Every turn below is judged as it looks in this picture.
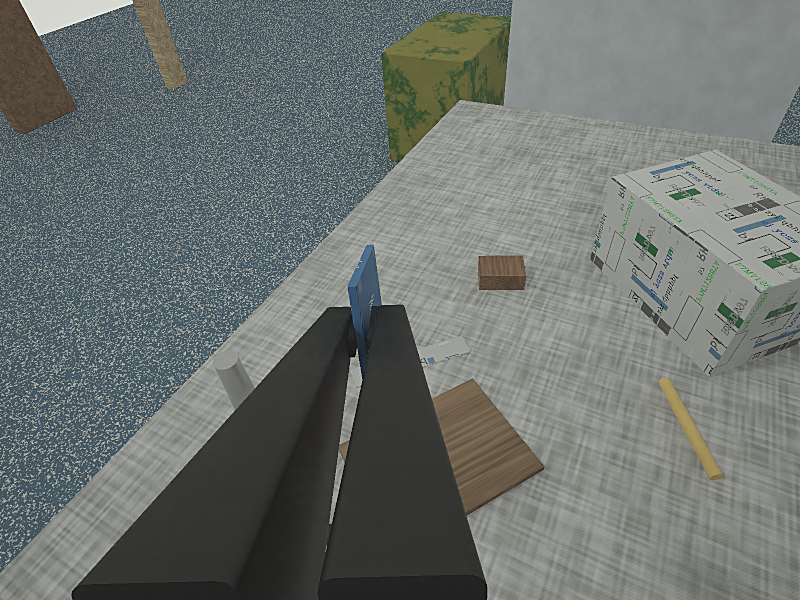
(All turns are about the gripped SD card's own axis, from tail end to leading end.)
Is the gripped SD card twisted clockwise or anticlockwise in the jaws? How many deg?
anticlockwise, 3.8°
